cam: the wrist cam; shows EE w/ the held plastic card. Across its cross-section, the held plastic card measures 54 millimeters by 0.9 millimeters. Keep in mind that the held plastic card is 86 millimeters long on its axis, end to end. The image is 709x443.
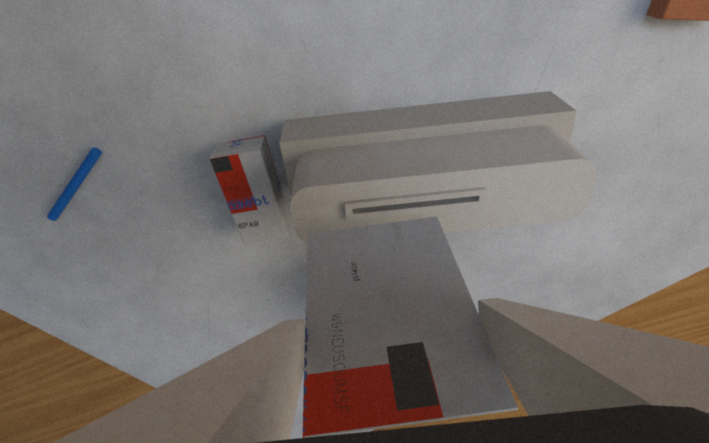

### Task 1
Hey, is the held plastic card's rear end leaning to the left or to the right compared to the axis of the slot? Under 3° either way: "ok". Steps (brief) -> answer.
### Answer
Tip at (372, 225)
50 mm back along its center line: (389, 315)
If it were straight, that would be at (383, 316)
The difference has a component of 5.7 px to the right
At about 3.14 px/mm, that's 5.7 / 3.14 = 1.8 mm
Its rear end leans asin(1.8 / 50) = 2° that way, so its tip points to the left
Final answer: ok

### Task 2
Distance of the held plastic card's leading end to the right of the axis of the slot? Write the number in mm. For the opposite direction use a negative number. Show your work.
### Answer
Tip at (372, 225), slot at (415, 205)
Gap along the axis ≈ 13.4 mm
Pushed straight in, it lands at (369, 208)
Its miss has a component of 45.0 px to the left
Scale that way ≈ 2.28 px/mm
Offset = 45.0 / 2.28 = 19.7 mm
Final answer: -19.7

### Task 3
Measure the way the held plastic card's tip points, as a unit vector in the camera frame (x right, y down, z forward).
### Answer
[-0.08, -0.56, 0.82]

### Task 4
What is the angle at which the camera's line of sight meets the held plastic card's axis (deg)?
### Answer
36
